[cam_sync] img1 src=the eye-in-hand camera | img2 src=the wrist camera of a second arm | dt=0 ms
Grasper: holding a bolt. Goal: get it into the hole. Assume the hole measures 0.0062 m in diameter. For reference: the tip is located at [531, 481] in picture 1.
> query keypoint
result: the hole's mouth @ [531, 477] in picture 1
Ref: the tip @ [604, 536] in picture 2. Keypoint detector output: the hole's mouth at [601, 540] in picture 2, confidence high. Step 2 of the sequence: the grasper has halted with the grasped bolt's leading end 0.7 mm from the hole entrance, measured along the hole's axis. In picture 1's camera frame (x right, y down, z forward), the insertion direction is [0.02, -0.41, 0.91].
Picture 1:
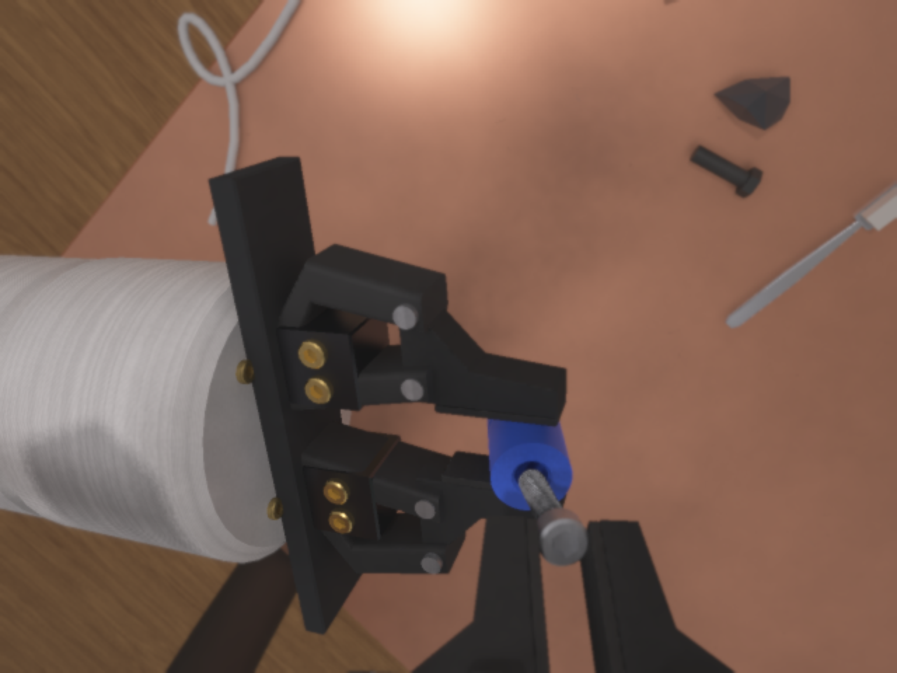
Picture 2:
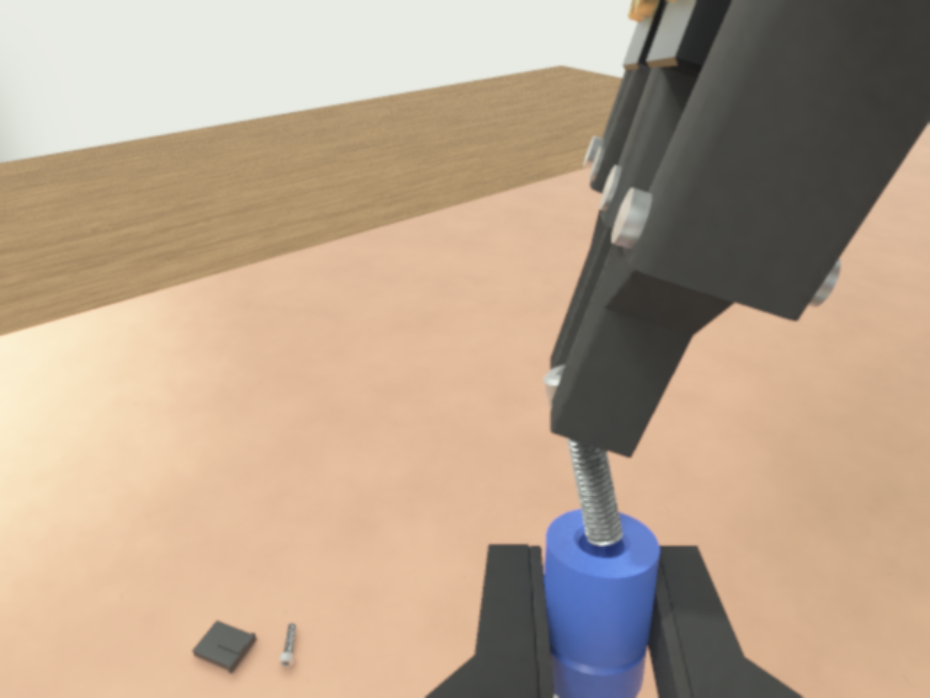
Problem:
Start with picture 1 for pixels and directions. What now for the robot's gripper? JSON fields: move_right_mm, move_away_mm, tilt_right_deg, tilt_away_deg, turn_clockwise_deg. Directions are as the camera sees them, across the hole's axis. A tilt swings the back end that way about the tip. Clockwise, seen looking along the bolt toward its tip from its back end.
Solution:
{"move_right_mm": 0.1, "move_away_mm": -0.3, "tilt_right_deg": -8, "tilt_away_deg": 12, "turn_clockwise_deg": 0}

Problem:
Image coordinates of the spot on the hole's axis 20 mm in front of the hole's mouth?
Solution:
[543, 553]

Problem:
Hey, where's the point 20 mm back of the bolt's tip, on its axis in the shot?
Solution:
[558, 532]

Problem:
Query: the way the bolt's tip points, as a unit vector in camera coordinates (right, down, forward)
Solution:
[-0.09, -0.18, 0.98]

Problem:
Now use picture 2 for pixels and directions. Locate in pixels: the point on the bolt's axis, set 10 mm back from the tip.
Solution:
[591, 469]

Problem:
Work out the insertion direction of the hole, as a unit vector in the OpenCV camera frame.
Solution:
[0.00, 0.93, 0.37]

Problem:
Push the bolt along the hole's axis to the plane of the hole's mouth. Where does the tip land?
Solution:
[604, 540]

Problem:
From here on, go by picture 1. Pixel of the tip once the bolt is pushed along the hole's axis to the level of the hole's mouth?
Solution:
[531, 479]
